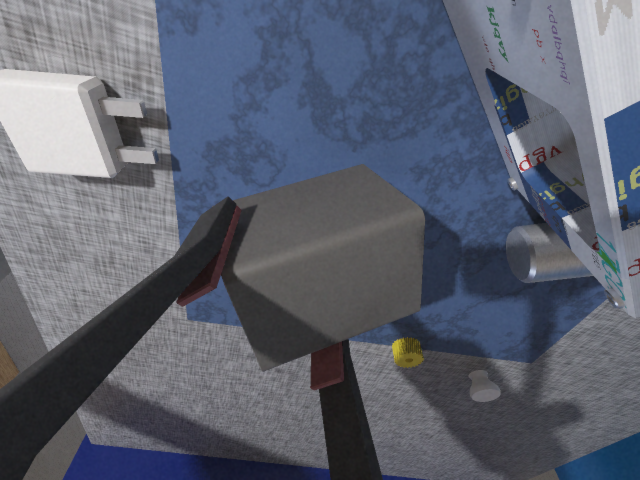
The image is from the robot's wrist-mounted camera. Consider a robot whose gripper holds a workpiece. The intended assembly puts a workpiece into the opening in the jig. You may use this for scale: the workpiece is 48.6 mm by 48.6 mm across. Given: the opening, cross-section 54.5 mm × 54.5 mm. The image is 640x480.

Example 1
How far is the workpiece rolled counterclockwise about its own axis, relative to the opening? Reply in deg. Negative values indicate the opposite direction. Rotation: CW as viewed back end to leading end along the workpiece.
-1

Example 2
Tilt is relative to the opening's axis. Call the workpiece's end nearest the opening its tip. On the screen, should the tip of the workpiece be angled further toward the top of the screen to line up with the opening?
Yes

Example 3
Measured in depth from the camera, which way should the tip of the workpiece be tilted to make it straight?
Toward the camera

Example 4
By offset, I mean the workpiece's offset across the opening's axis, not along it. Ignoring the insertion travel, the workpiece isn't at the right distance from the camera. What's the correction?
Bring it closer to the camera.

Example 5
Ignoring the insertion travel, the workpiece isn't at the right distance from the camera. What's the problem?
It's too far from the camera.
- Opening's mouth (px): (537, 155)
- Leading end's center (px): (389, 235)
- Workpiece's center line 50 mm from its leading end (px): (273, 273)
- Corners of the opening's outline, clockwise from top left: (481, 64), (570, 116), (602, 260), (521, 176)
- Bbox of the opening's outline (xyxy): [481, 64, 602, 260]
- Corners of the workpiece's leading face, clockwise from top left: (360, 161), (426, 210), (420, 315), (367, 249)
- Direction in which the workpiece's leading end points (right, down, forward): [0.94, -0.30, 0.19]

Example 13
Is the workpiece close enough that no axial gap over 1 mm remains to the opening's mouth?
No
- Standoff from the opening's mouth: 57.4 mm
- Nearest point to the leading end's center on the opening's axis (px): (385, 232)
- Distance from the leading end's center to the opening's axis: 5.1 mm
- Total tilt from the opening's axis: 35 deg
